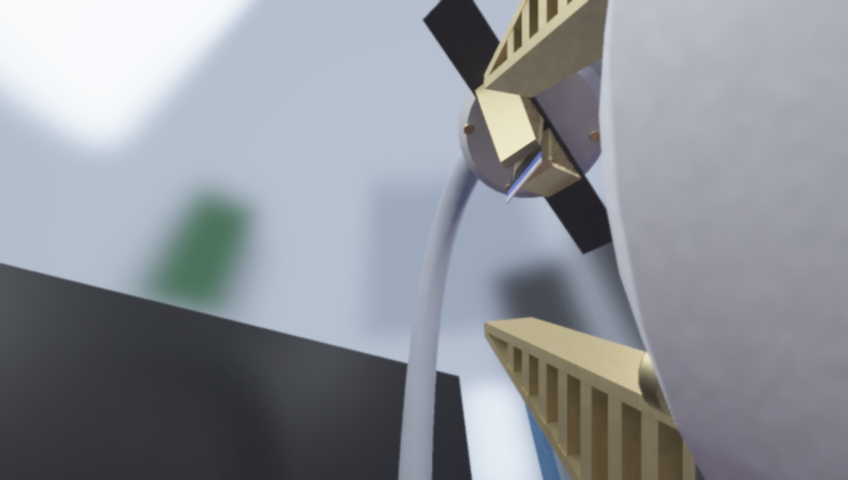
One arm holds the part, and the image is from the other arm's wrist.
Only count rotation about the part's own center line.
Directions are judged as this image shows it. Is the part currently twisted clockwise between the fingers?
No
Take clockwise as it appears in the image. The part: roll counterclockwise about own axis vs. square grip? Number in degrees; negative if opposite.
20
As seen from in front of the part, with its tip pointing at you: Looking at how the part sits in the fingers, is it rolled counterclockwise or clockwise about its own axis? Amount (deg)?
20° counterclockwise
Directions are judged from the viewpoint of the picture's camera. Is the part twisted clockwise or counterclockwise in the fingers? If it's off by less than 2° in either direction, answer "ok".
Counterclockwise
